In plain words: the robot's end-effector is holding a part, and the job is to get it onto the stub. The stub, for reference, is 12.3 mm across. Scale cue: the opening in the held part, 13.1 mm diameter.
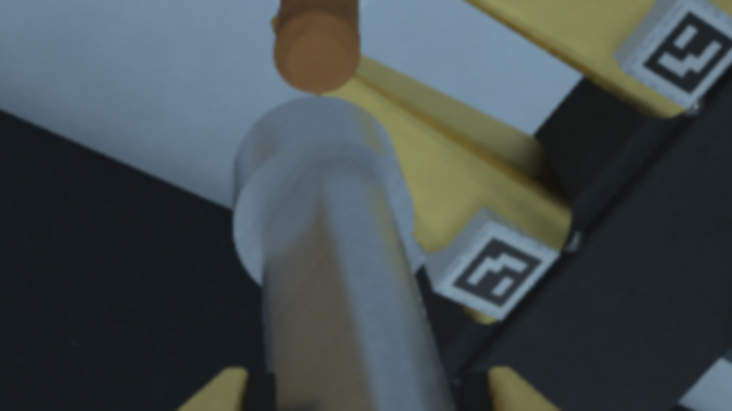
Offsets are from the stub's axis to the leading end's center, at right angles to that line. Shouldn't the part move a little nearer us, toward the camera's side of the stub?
Yes
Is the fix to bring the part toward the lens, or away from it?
Toward the lens, 3.4 mm.
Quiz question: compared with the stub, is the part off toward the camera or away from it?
Away from it
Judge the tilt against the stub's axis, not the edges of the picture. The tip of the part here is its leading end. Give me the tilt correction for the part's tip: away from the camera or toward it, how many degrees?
Toward the camera, 6°
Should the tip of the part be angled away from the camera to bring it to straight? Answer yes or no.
no
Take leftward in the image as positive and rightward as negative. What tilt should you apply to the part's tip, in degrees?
-5°
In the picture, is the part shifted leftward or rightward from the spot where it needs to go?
It's shifted rightward.
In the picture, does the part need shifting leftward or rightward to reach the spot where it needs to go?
It needs shifting leftward.
